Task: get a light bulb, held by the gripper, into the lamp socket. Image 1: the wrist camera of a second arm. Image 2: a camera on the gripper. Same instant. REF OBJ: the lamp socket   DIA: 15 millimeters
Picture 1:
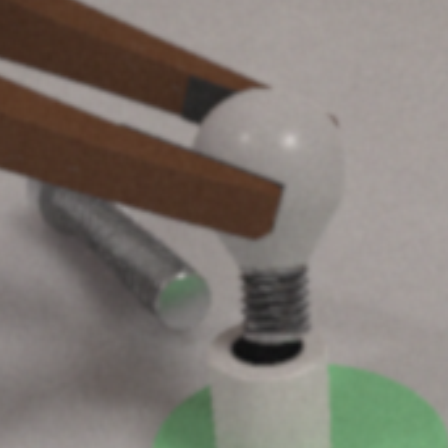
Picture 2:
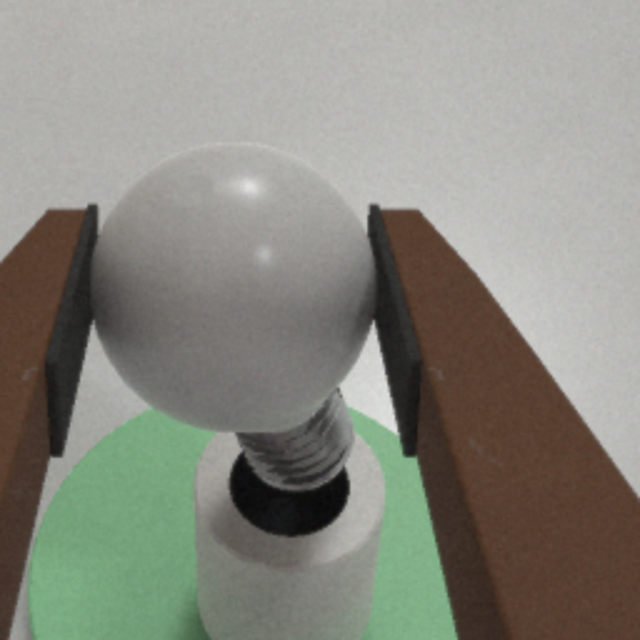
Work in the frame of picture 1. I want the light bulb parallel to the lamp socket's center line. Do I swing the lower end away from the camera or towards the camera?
Away

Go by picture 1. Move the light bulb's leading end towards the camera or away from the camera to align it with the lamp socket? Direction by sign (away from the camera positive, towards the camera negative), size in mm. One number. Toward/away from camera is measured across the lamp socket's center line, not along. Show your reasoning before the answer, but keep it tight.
Picture 1: lower end at (276, 333), lamp socket at (266, 347)
Picture 2: lower end at (300, 442), lamp socket at (289, 482)
Let g be the gap along the axis, d the offset away from picture 1's camera, and s the offset to the right in picture 1
s ≈ 2.1 mm
In picture 1 it looks 2.5 mm out along the axis: 0.86 g + 0.51 d = 2.5
In picture 2 it looks 1.2 mm across the axis (right is positive): -0.9 d - 0.44 s = 1.2
Solving: g = 4.3 mm, d = -2.4 mm
Final answer: 2.4

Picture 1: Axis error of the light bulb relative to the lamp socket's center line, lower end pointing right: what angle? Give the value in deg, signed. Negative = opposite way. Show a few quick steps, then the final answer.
Lower end at (276, 333)
30 mm back along its center line: (268, 178)
If it were straight, that would be at (267, 189)
The difference has a component of 2.0 px right
At about 5.42 px/mm, that's 2.0 / 5.42 = 0.4 mm
Its tail end leans asin(0.4 / 30) = 1° that way, so its lower end points left
Final answer: -1

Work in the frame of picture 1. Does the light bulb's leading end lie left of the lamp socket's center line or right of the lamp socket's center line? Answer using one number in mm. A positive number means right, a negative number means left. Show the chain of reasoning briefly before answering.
Lower end at (276, 333), lamp socket at (266, 347)
Gap along the axis ≈ 4.3 mm
Pushed straight in, it lands at (278, 352)
Its miss has a component of 10.7 px right
Scale that way ≈ 5.08 px/mm
Offset = 10.7 / 5.08 = 2.1 mm
Final answer: 2.1

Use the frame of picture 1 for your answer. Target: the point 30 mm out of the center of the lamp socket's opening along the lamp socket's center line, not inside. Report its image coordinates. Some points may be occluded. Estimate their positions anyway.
(257, 207)

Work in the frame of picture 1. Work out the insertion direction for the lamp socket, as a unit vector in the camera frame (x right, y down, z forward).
[0.07, 0.89, 0.46]

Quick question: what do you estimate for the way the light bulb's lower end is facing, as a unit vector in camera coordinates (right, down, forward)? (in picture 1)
[0.06, 0.98, 0.19]

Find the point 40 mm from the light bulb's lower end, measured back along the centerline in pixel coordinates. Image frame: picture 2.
(211, 234)

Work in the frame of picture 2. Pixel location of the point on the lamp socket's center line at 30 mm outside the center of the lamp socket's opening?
(297, 315)

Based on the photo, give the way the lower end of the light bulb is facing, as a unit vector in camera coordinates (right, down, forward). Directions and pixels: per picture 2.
[0.26, 0.71, 0.65]

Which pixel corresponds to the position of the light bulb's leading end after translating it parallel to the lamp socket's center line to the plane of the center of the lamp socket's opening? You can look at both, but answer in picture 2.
(299, 463)
